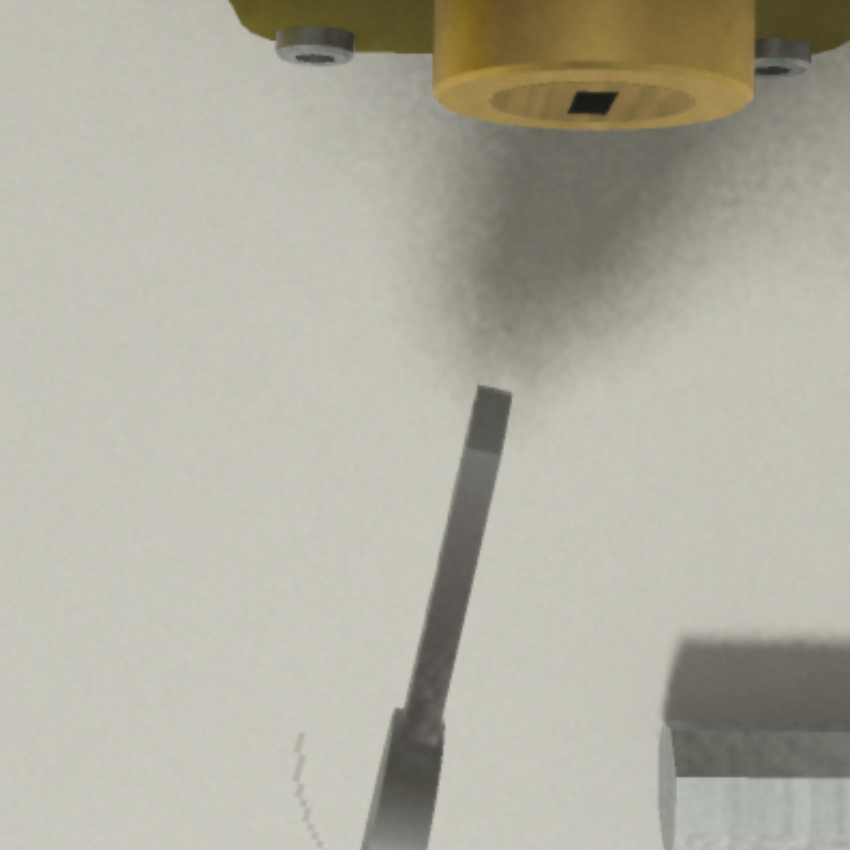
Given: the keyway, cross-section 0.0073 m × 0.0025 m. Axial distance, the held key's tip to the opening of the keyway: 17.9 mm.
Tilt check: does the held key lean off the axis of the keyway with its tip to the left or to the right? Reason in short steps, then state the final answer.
Tip at [494, 390]
20 mm back along its center line: [417, 733]
If it were straight, that would be at [487, 754]
The difference has a component of 72.8 px to the left
At about 17.86 px/mm, that's 72.8 / 17.86 = 4.1 mm
Its tail end leans asin(4.1 / 20) = 12° that way, so its tip points to the right
So: right
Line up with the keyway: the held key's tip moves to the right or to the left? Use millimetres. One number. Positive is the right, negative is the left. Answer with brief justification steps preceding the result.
Tip at [494, 390], keyway at [592, 102]
Gap along the axis ≈ 17.9 mm
Pushed straight in, it lands at [501, 77]
Its miss has a component of 91.1 px to the left
Scale that way ≈ 16.79 px/mm
Offset = 91.1 / 16.79 = 5.4 mm
So: 5.4
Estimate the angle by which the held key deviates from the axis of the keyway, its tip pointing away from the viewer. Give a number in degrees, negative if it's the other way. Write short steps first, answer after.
If it were straight, the held key would be seen about 89° from end-on
It's seen about 96° from end-on
Its tail end leans 96 - 89 = 7° away from the viewer, so its tip points toward the viewer
So: -7
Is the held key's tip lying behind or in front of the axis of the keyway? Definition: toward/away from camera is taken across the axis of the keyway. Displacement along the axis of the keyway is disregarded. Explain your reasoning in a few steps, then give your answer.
Tip at [494, 390], keyway at [592, 102]
Gap along the axis ≈ 17.9 mm
Pushed straight in, it lands at [501, 77]
Its miss has a component of 24.3 px toward the viewer
Scale that way ≈ 3.4 px/mm
Offset = 24.3 / 3.4 = 7.1 mm
So: in front
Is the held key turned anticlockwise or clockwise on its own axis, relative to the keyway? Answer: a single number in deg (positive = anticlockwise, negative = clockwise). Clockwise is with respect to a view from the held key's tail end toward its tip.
0
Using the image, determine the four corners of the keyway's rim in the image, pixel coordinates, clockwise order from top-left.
[576, 90], [619, 91], [606, 114], [566, 113]
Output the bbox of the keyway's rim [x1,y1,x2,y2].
[566, 90, 619, 114]
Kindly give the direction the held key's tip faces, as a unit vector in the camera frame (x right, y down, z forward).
[0.22, -0.98, -0.03]
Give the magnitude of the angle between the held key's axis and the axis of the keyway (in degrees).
14°
